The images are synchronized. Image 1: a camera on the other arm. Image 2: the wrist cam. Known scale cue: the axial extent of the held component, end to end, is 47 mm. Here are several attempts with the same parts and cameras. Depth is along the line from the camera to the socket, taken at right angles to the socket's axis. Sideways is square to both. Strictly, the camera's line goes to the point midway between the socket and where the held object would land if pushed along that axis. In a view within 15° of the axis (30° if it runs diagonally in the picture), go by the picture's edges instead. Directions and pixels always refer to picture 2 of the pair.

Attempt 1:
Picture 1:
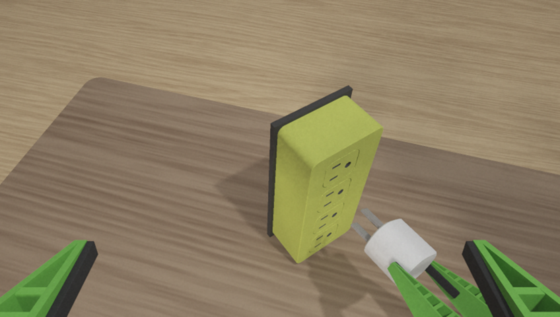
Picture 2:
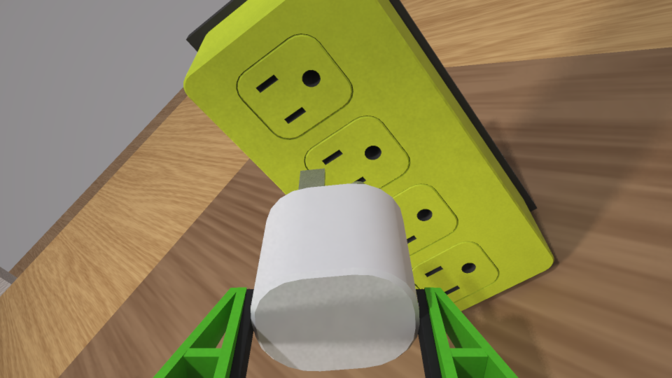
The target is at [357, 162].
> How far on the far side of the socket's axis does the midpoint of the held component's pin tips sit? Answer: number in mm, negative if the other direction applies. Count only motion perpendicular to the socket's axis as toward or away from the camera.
-9
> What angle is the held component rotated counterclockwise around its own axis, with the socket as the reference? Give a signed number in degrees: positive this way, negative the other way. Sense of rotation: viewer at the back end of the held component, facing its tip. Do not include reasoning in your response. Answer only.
-30.0
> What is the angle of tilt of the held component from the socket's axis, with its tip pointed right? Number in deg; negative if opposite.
1.4
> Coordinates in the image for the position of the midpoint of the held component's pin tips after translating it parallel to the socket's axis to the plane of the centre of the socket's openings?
[333, 138]
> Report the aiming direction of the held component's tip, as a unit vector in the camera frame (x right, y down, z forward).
[0.00, -0.54, 0.84]
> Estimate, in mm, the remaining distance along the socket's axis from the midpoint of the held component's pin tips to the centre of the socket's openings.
27 mm

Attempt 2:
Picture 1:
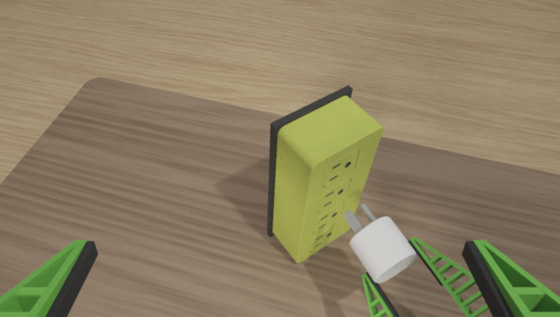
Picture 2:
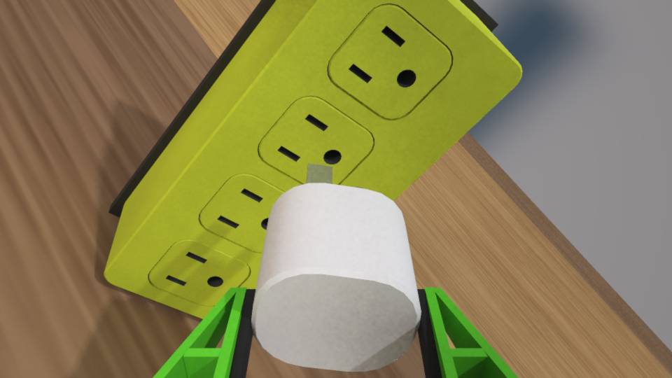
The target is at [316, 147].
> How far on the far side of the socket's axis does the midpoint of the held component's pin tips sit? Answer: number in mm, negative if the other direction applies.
3
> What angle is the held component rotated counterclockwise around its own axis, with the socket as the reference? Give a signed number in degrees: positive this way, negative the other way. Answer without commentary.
30.0
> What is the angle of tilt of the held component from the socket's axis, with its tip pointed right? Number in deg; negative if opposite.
6.2
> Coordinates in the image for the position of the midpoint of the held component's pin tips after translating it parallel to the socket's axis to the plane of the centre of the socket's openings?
[328, 153]
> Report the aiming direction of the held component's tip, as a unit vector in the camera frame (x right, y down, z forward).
[0.00, -0.54, 0.84]
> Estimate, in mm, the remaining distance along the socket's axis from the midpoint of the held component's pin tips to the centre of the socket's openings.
17 mm

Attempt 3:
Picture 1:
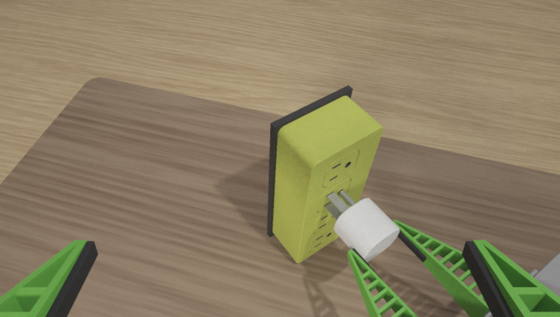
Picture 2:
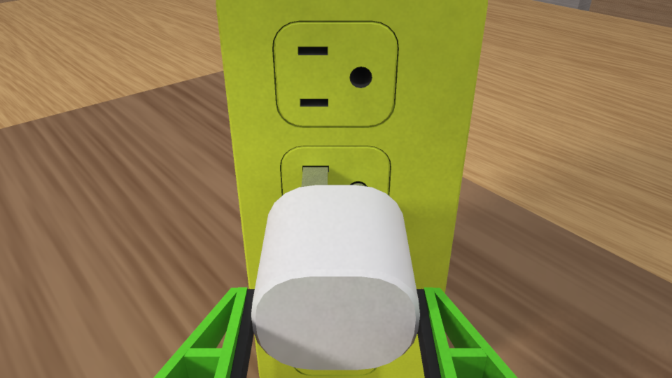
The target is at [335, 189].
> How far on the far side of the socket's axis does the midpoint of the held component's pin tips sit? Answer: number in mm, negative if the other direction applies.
0
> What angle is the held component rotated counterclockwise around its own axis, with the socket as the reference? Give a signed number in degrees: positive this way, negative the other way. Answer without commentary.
0.0
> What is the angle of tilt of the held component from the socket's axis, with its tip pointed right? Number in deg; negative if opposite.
0.0
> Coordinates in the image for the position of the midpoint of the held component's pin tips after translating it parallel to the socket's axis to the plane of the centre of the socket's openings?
[335, 189]
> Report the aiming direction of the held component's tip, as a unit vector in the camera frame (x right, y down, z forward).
[0.00, -0.54, 0.84]
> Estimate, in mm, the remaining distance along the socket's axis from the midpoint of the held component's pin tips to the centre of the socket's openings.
0 mm

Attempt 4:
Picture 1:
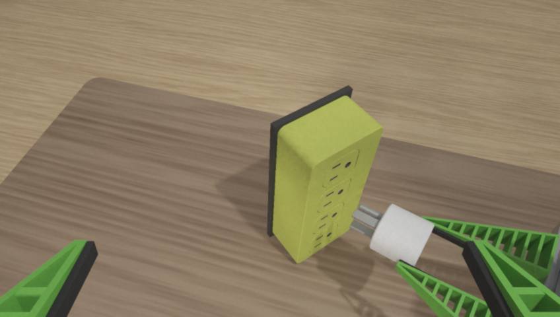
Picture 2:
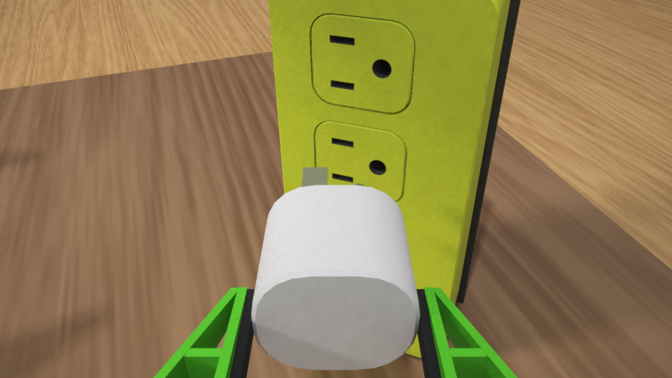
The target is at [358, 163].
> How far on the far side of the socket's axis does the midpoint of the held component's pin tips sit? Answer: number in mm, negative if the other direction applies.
-5
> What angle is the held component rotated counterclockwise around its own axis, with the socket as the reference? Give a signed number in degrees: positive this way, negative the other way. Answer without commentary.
0.0
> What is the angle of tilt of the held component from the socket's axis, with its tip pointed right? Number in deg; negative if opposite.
-17.0
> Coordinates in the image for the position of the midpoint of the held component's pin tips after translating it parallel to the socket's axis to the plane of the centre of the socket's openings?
[360, 150]
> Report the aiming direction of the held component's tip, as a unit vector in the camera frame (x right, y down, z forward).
[0.00, -0.54, 0.84]
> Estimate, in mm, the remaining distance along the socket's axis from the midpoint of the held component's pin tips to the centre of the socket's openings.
21 mm

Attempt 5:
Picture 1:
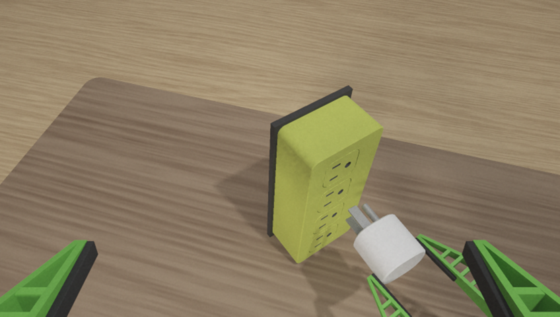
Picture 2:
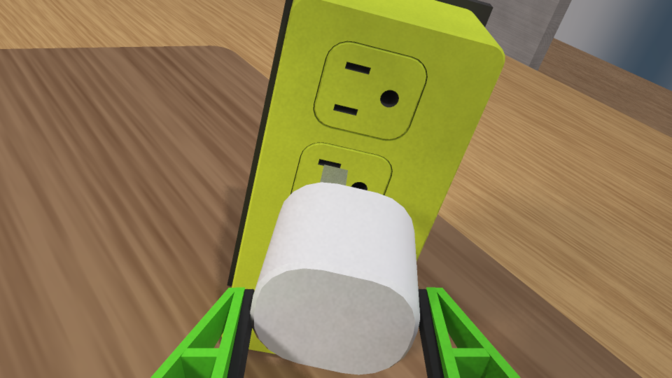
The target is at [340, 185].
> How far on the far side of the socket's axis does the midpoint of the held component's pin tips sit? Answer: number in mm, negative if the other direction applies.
-11
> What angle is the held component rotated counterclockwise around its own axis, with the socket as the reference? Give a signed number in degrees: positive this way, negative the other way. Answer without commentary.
2.6
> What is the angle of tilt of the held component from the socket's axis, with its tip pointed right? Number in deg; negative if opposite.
5.0
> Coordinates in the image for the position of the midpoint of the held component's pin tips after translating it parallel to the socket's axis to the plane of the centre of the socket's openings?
[347, 154]
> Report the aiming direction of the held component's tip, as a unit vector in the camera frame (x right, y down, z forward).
[0.09, -0.51, 0.86]
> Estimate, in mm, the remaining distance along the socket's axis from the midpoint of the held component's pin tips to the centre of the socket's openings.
21 mm
